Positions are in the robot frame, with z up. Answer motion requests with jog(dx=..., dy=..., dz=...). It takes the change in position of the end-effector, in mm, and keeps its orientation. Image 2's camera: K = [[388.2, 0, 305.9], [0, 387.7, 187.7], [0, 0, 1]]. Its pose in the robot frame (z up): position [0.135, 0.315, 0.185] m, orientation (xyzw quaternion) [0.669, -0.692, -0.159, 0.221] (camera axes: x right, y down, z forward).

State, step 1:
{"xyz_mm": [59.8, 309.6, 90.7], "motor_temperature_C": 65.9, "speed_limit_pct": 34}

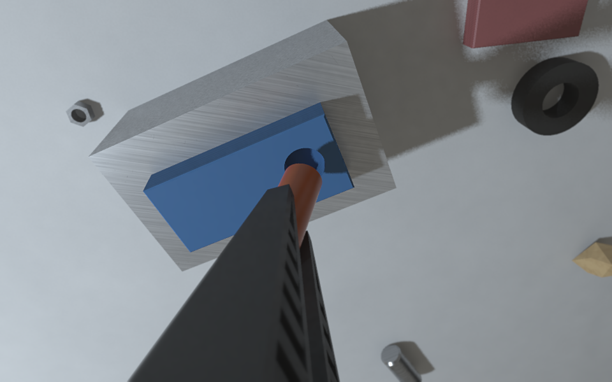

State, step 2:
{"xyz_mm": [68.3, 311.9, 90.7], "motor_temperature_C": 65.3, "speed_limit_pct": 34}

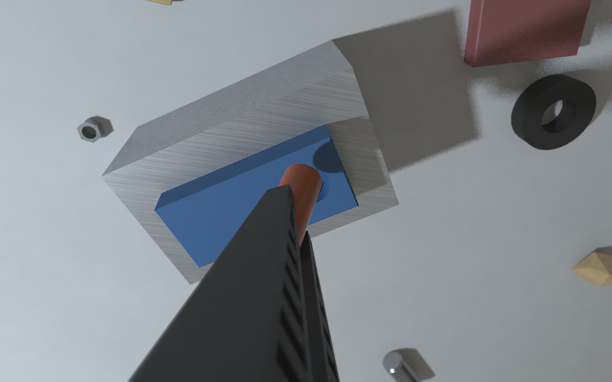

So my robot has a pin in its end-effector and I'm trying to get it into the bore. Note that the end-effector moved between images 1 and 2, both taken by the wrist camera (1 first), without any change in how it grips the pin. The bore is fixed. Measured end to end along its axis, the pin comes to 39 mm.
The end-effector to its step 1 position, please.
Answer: jog(dx=-8.5, dy=-2.3, dz=0.0)
